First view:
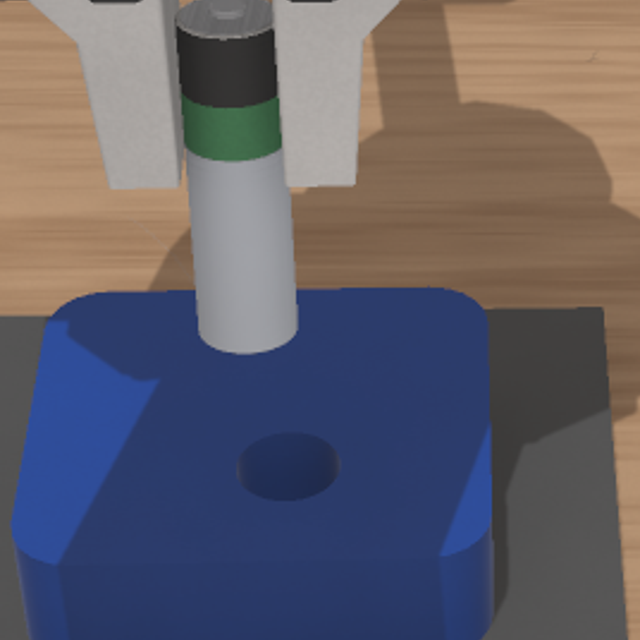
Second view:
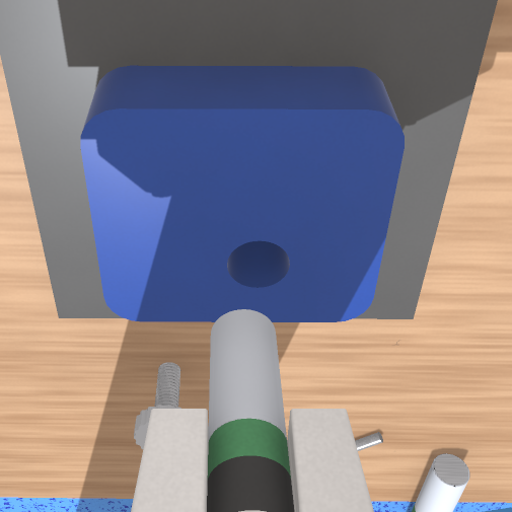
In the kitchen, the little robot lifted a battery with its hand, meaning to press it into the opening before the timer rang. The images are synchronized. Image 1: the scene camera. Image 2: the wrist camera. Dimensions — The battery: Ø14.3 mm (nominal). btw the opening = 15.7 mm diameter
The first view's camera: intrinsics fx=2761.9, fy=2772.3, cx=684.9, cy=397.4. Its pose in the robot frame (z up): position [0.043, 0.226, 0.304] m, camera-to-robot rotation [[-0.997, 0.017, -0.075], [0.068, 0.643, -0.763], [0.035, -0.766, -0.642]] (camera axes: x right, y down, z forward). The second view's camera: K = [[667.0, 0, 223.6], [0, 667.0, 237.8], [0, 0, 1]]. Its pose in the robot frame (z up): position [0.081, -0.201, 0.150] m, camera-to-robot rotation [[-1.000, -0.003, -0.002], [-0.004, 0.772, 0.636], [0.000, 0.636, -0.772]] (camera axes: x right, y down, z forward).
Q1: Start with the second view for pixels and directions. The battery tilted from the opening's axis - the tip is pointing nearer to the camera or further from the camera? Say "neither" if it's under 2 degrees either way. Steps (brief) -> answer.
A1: If it were straight, the battery would be seen about 48° from end-on
It's seen about 40° from end-on
Its back end leans 48 - 40 = 8° nearer to the camera, so its tip points further from the camera
So: Further
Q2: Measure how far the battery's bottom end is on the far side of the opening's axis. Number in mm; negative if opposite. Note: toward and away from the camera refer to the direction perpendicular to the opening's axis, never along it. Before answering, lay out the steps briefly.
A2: The second view: tip at (243, 334), opening at (258, 265)
The first view: tip at (248, 330), opening at (288, 466)
Let g be the gap along the axis, d the offset away from the second view's camera, and s the offset to the right in the second view
s ≈ -4.3 mm
In the second view it looks 15.0 mm out along the axis: 0.67 g + 0.74 d + 0.01 s = 15.0
In the first view it looks 20.2 mm out along the axis: 0.75 g - 0.66 d - 0.02 s = 20.2
Solving: g = 24.9 mm, d = -2.2 mm
So: -2.2
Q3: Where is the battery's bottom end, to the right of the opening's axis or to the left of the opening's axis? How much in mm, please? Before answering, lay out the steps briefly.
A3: Tip at (243, 334), opening at (258, 265)
Gap along the axis ≈ 24.9 mm
Pushed straight in, it lands at (240, 259)
Its miss has a component of 17.2 px to the left
Scale that way ≈ 4.01 px/mm
Offset = 17.2 / 4.01 = 4.3 mm
So: Left, 4.3 mm
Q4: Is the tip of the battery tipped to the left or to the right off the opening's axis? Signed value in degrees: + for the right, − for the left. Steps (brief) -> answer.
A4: Tip at (243, 334)
30 mm back along its center line: (247, 441)
If it were straight, that would be at (246, 454)
The difference has a component of 1.6 px to the right
At about 5.45 px/mm, that's 1.6 / 5.45 = 0.3 mm
Its back end leans asin(0.3 / 30) = 1° that way, so its tip points to the left
So: -1
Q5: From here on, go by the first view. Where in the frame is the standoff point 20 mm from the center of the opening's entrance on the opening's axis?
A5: (280, 363)
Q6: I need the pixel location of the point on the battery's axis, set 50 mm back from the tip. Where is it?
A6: (227, 13)
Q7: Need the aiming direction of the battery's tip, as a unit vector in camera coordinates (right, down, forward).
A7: [-0.03, 0.84, 0.53]
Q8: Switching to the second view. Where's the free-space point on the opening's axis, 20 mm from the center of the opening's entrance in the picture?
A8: (261, 323)
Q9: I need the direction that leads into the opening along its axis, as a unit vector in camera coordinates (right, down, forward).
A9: [0.00, -0.64, 0.77]
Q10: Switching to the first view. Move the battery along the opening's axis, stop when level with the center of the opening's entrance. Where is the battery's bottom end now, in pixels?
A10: (259, 458)
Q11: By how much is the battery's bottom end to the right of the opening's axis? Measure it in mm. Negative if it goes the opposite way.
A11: -4.2
